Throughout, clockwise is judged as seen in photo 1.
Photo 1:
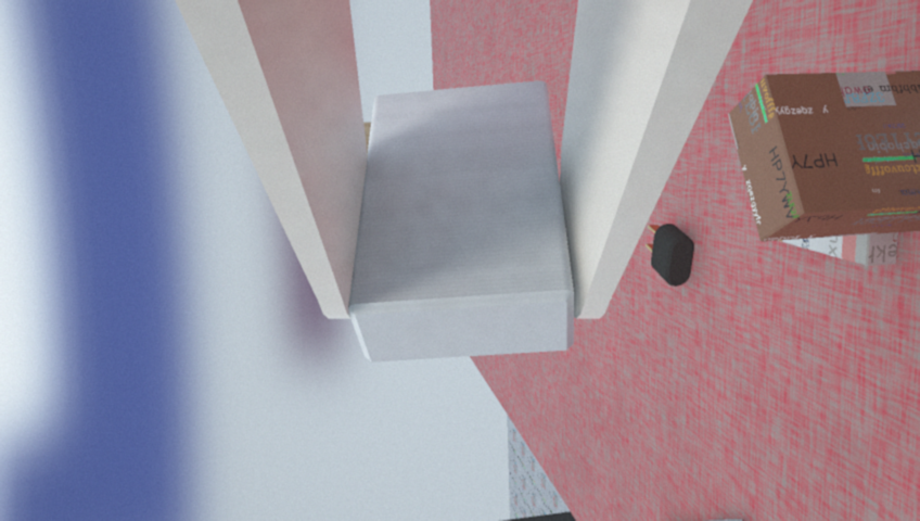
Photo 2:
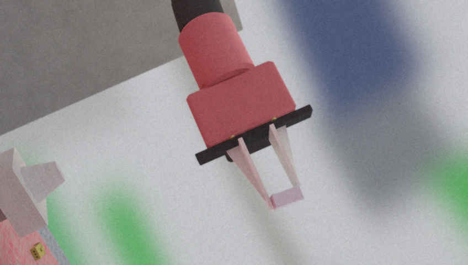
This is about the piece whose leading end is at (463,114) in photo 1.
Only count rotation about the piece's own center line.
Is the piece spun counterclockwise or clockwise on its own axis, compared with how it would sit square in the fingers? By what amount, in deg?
counterclockwise, 6.0 degrees
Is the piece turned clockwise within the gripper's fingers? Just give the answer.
no
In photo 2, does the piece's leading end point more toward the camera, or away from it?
toward
